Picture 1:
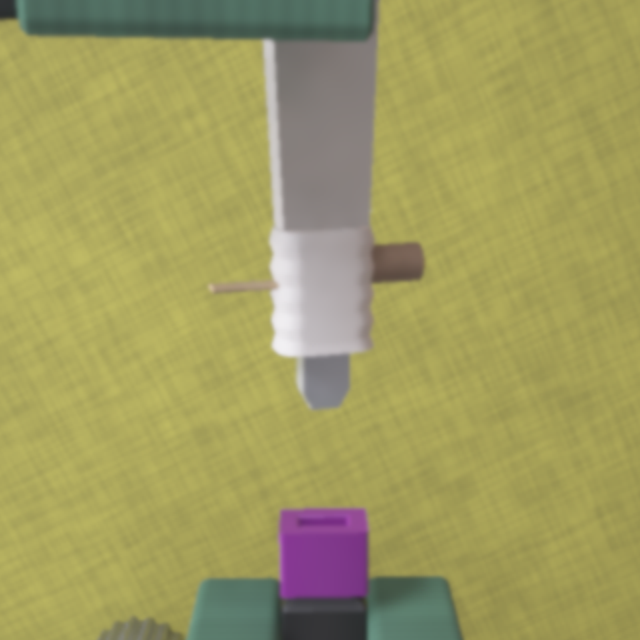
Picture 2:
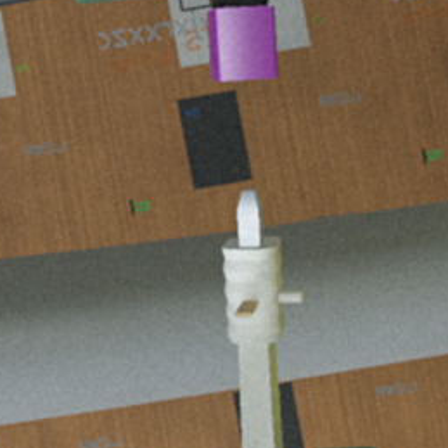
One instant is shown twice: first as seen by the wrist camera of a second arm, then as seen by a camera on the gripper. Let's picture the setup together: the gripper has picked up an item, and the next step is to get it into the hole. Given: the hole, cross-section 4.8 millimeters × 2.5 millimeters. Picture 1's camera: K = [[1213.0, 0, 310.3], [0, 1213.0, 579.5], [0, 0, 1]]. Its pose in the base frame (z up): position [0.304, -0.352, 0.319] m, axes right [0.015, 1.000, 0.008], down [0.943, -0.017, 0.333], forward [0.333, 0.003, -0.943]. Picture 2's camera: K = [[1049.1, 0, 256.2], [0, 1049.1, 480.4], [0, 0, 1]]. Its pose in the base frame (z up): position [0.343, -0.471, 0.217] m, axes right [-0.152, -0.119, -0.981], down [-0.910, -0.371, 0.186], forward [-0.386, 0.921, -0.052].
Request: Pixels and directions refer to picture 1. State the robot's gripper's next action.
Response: Roll the item 13.5° clockwise, as seen from its rear end. Then push it straight in.
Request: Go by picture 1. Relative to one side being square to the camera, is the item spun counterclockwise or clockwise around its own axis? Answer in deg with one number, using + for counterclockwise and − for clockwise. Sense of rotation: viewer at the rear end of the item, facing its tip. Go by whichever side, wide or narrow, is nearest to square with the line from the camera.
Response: 14.6
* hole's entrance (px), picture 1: (323, 520)
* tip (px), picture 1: (323, 406)
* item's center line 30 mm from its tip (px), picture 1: (320, 63)
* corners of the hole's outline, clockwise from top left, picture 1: (299, 515), (347, 515), (348, 524), (299, 525)
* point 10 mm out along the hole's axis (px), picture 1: (322, 423)
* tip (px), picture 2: (249, 189)
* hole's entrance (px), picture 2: (243, 78)
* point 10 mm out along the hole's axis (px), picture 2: (248, 175)
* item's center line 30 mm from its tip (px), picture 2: (262, 441)
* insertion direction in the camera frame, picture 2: [-0.05, -0.92, -0.38]
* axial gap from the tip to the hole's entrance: 11.6 mm
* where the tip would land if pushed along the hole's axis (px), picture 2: (243, 78)
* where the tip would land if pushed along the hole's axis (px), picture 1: (324, 520)
